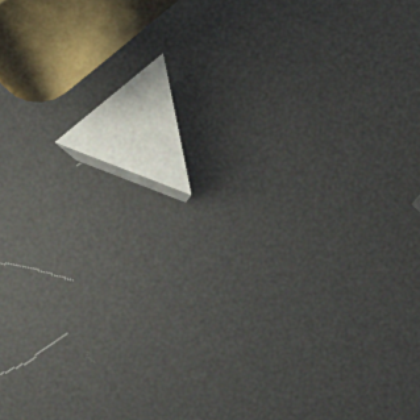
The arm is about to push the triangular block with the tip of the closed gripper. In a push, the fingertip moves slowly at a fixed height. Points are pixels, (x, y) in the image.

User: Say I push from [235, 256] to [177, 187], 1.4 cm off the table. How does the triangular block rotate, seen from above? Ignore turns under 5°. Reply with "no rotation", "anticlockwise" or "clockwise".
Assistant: no rotation
